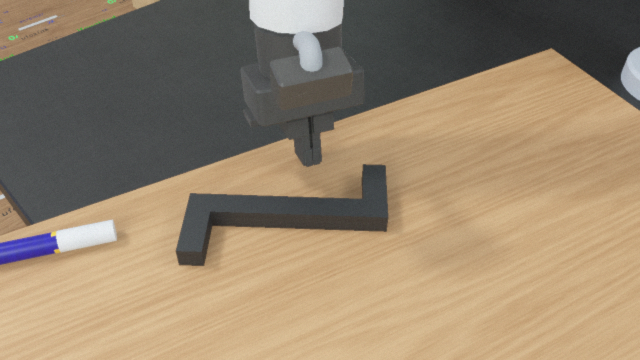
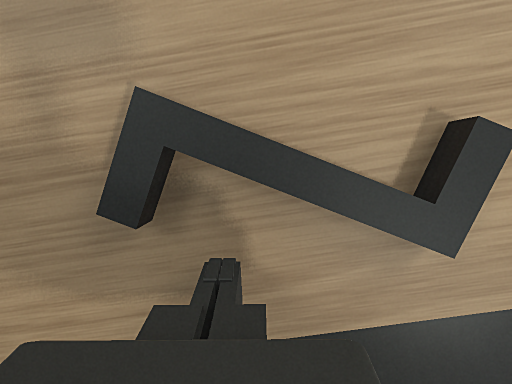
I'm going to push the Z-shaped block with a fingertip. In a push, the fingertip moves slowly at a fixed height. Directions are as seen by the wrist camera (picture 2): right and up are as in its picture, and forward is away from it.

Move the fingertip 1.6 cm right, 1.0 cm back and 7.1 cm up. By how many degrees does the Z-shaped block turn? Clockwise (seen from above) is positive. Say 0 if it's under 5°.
22

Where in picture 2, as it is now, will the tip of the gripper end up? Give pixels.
(257, 126)

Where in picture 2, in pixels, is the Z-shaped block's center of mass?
(297, 174)

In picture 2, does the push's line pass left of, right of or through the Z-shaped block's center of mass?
Left of it
